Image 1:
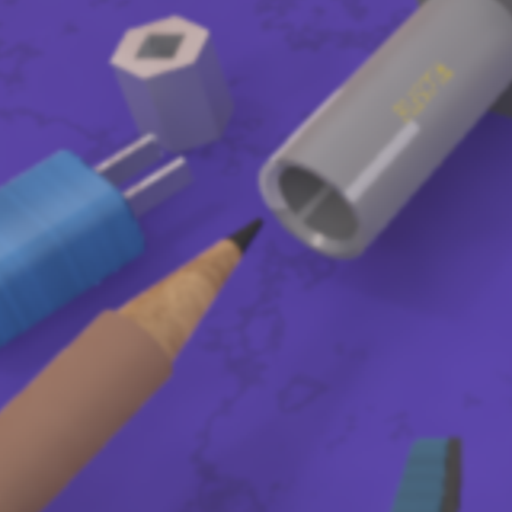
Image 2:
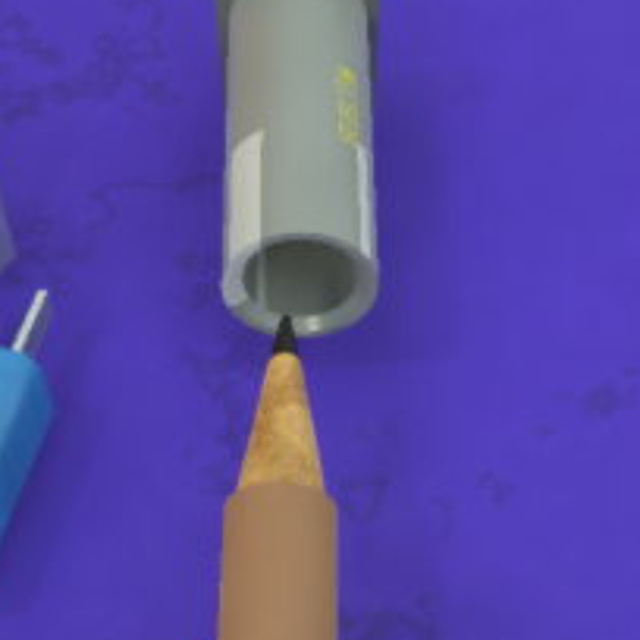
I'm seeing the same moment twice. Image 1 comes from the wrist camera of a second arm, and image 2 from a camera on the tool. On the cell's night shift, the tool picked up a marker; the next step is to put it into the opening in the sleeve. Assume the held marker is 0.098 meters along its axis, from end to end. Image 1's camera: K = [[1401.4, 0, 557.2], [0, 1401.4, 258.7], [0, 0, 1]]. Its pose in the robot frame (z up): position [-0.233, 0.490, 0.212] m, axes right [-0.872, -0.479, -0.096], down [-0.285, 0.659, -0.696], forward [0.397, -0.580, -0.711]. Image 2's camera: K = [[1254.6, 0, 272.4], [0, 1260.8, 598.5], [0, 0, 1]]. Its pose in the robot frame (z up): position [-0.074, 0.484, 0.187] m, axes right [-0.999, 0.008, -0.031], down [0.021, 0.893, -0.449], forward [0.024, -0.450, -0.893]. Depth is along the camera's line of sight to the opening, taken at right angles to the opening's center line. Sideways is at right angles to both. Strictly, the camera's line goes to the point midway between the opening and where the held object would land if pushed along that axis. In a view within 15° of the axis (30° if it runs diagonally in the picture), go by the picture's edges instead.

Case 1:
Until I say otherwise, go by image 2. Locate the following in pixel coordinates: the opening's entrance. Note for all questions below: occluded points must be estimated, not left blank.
(299, 288)

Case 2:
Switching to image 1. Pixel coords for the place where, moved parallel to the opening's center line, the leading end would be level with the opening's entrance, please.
(296, 183)

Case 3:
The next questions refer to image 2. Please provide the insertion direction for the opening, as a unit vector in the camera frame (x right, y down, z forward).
[0.00, -0.89, 0.45]

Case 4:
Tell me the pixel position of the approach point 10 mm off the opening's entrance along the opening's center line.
(300, 336)

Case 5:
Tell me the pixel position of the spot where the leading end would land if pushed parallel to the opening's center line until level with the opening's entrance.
(285, 261)

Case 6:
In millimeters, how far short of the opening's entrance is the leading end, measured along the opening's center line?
11.6 mm

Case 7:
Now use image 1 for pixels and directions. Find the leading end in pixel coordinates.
(260, 220)

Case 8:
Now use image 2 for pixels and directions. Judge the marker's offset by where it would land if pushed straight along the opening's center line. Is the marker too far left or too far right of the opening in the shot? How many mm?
Left, 2.3 mm

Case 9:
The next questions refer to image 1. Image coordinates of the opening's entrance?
(312, 210)

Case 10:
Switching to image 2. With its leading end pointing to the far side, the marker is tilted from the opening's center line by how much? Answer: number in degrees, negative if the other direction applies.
0

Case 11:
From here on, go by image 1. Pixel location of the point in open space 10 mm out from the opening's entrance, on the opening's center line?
(282, 242)

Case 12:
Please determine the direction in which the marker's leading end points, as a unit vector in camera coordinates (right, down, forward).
[0.51, -0.65, 0.57]

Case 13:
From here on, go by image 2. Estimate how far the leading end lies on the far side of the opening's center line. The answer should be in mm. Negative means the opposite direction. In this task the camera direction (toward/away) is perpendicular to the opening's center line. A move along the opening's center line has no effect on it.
-6.5

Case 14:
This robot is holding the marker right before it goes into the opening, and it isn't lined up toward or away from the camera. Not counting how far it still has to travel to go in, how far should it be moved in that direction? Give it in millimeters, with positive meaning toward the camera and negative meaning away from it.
-6.5 mm

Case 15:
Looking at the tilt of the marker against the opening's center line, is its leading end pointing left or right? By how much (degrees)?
1° right

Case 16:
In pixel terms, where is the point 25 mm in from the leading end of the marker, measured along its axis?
(282, 451)

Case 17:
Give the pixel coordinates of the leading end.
(286, 318)

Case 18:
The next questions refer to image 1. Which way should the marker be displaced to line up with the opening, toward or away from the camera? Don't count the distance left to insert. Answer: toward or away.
away

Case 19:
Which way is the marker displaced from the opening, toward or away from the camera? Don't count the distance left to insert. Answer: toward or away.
toward
